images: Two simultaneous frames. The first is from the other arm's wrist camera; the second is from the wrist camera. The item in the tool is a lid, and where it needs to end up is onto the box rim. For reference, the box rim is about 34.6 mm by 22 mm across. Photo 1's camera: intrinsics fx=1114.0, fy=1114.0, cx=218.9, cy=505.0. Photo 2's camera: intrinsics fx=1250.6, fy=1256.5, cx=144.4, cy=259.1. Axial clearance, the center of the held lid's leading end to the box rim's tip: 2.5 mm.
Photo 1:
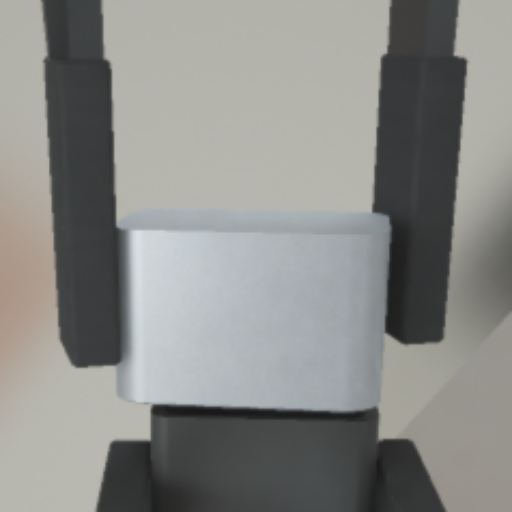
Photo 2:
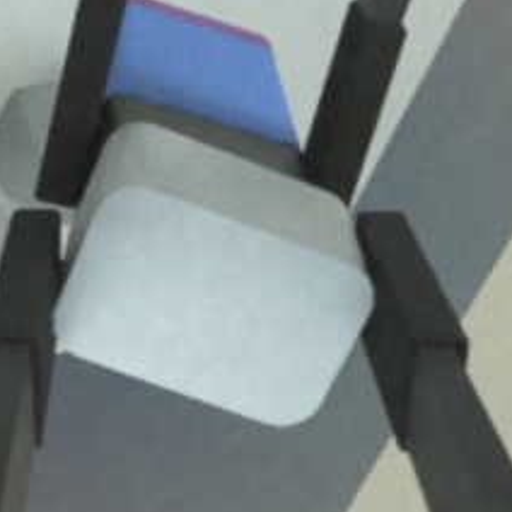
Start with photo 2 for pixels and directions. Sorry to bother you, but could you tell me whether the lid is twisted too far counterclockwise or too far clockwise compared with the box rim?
Clockwise
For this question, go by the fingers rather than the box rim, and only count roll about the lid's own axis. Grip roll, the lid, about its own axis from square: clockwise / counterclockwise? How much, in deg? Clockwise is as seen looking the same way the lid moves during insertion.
clockwise, 22°
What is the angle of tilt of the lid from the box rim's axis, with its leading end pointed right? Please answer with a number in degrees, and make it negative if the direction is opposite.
0
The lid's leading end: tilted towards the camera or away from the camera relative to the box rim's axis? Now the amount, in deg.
towards, 1°
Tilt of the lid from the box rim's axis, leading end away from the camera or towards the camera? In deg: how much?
towards, 1°
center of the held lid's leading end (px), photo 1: [252, 384]
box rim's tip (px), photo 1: [265, 397]
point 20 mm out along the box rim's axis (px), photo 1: [267, 269]
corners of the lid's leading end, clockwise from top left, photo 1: [143, 359], [379, 367], [380, 414], [109, 403]
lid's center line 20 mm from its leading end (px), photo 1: [254, 254]
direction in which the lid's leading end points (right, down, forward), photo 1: [-0.01, 0.93, 0.36]
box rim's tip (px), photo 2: [191, 229]
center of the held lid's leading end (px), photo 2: [207, 234]
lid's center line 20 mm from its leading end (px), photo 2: [211, 294]
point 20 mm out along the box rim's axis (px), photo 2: [194, 287]
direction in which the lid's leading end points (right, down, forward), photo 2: [0.02, -0.43, 0.90]
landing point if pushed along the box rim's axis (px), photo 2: [206, 228]
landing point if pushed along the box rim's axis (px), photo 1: [251, 399]
